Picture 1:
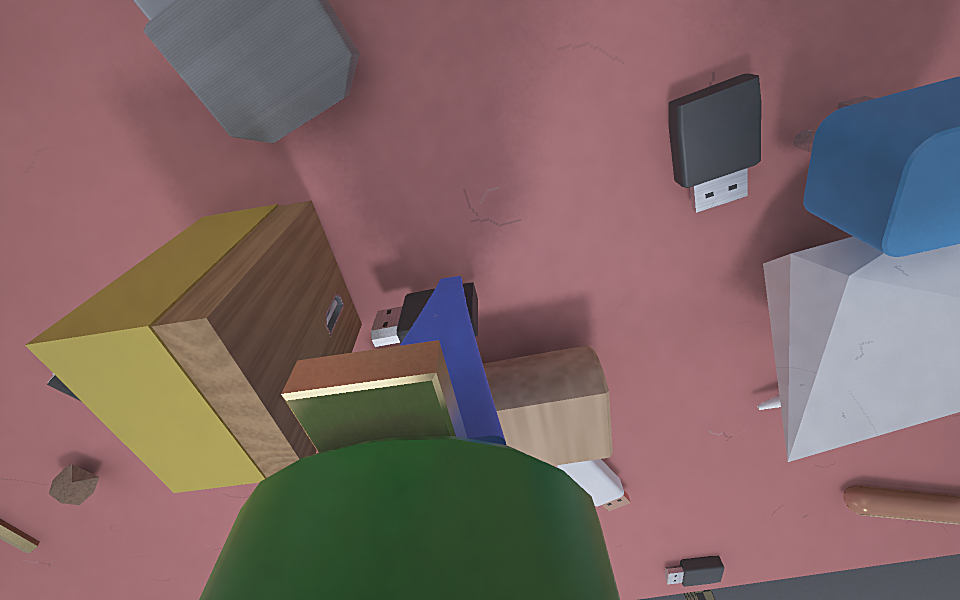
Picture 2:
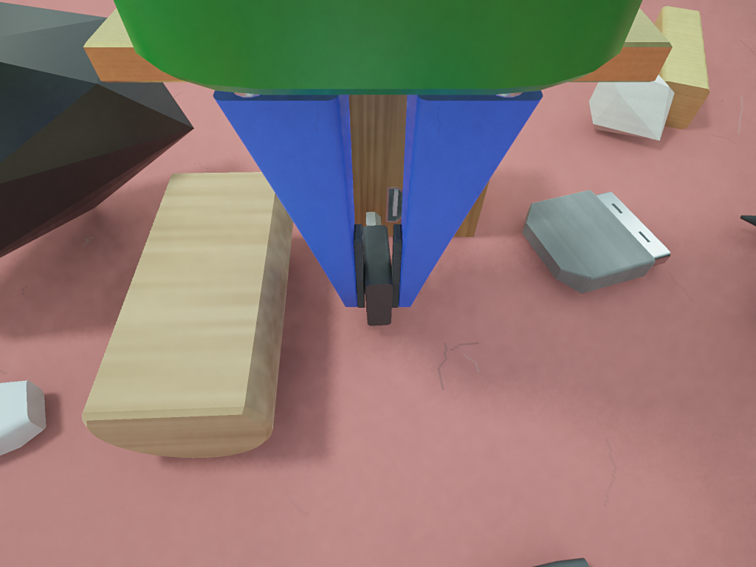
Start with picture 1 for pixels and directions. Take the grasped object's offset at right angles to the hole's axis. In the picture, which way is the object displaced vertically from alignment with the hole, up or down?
Down
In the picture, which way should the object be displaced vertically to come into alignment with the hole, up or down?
Up
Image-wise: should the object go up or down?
Up
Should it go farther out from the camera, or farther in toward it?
Farther in toward the camera, 3.9 mm.
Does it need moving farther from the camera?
No.
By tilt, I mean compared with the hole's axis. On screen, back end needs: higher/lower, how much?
Lower, 2°
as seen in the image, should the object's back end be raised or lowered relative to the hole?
it should be lowered.
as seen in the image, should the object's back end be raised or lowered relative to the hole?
it should be lowered.
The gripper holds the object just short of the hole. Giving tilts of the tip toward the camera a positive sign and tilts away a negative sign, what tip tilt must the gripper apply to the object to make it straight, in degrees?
+3°
